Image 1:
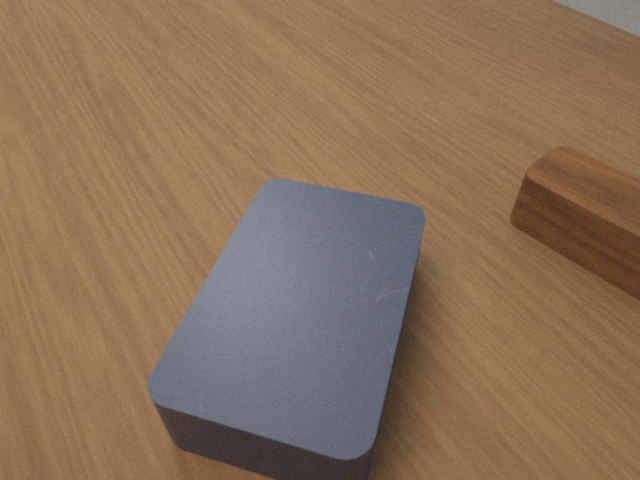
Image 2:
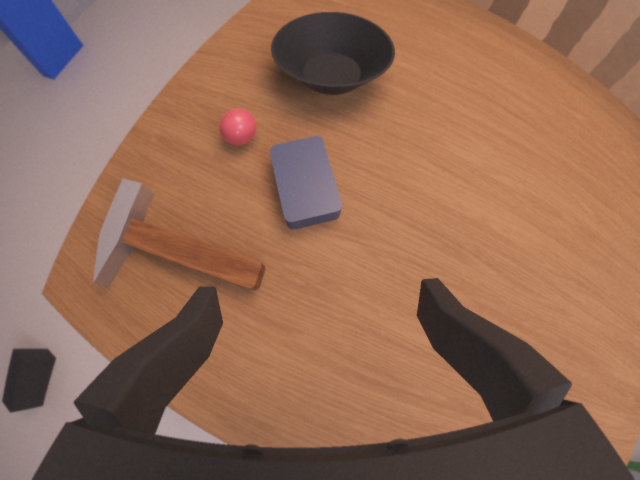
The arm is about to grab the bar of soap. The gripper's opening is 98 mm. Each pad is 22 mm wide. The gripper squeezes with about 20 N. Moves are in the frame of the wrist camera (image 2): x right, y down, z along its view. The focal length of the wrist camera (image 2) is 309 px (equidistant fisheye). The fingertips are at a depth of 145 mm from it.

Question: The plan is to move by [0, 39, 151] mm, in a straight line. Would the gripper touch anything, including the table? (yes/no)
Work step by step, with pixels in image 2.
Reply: Path of the gripper's tip: [319, 304] to [319, 311]
Height above the table: 152 mm to -4 mm
After 147 mm, a finger hits the table at [378, 317].
Answer: yes

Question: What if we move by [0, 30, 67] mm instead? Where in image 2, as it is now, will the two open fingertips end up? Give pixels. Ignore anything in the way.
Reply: [250, 327] and [388, 322]
